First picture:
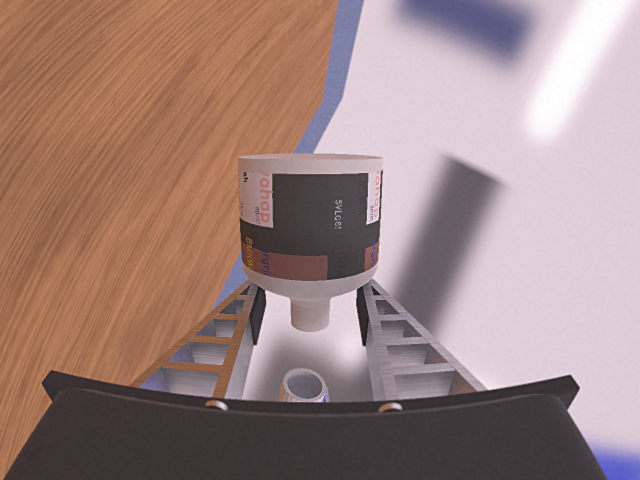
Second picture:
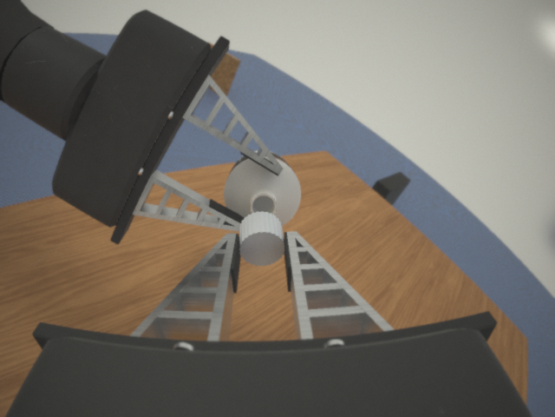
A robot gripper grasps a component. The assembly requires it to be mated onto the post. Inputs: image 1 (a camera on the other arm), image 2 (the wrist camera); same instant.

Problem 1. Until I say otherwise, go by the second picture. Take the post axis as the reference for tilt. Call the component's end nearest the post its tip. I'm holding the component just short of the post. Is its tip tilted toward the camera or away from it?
Toward the camera.
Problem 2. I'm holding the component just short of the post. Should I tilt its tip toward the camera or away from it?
Away from the camera.
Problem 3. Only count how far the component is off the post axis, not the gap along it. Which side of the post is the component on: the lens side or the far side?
the far side
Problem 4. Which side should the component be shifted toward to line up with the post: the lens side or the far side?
the lens side
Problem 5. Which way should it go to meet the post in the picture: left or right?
Right
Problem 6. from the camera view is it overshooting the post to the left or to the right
to the left
